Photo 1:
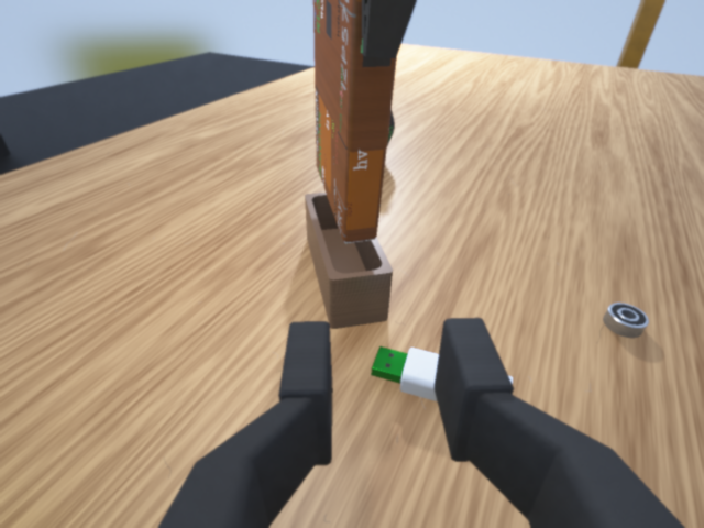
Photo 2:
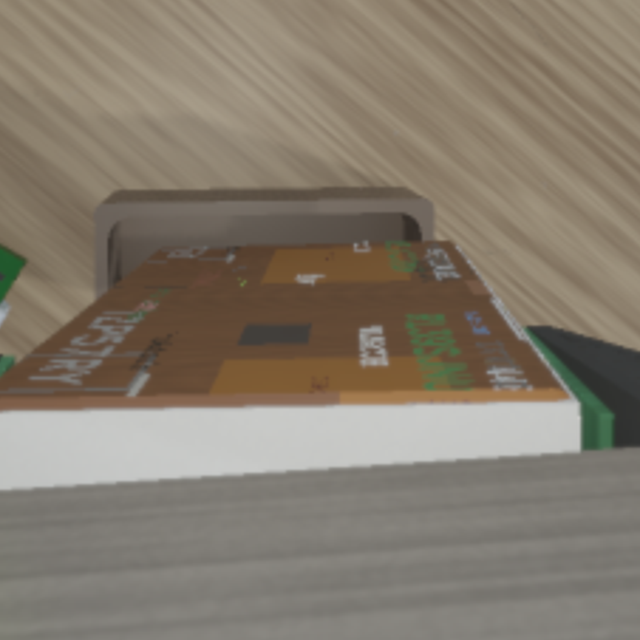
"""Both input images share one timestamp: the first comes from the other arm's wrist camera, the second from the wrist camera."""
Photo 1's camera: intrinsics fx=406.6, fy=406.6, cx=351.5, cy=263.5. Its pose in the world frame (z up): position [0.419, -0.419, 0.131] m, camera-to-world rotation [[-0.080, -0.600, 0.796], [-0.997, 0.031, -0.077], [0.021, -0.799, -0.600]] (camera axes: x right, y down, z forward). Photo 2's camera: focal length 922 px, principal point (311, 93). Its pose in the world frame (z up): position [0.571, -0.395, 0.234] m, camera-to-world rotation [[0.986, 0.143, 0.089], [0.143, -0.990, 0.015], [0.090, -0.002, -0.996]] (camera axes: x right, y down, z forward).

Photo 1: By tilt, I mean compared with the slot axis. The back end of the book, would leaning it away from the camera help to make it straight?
Yes
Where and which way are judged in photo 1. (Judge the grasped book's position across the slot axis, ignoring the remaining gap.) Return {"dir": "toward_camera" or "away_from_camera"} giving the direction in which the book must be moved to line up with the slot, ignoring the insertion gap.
{"dir": "toward_camera"}
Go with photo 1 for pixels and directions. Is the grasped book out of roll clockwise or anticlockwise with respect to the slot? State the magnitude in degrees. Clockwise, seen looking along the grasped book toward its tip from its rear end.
1° anticlockwise
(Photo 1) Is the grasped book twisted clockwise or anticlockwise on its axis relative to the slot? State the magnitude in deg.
1° anticlockwise
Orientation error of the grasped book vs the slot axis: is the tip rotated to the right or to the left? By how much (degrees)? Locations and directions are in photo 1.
1° left
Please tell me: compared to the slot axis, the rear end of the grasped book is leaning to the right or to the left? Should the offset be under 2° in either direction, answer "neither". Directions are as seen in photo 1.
neither
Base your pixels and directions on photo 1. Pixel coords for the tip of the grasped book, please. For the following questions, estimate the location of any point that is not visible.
(343, 199)
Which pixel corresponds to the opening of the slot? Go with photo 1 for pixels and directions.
(343, 227)
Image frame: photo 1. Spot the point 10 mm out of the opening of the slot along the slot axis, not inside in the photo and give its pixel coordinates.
(343, 209)
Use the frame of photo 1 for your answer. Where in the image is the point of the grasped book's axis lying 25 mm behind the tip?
(345, 152)
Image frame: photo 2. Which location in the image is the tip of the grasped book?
(306, 278)
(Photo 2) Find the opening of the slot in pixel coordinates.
(267, 261)
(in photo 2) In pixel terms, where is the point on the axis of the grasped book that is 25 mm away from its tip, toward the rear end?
(300, 305)
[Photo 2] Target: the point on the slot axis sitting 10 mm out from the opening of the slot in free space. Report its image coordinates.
(269, 270)
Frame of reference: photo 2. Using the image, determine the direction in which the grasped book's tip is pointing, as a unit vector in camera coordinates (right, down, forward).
[0.04, 0.01, 1.00]
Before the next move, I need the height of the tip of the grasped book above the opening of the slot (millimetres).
10.6
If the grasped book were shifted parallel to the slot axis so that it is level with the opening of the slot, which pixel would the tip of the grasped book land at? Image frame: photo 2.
(302, 269)
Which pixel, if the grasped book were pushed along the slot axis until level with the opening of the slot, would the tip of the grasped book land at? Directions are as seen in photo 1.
(343, 219)
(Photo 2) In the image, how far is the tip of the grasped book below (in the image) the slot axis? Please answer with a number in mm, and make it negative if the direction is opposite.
1.8
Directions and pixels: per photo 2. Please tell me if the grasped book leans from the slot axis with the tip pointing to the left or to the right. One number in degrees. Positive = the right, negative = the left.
7
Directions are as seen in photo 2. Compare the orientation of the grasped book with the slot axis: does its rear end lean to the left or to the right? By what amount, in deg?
7° left
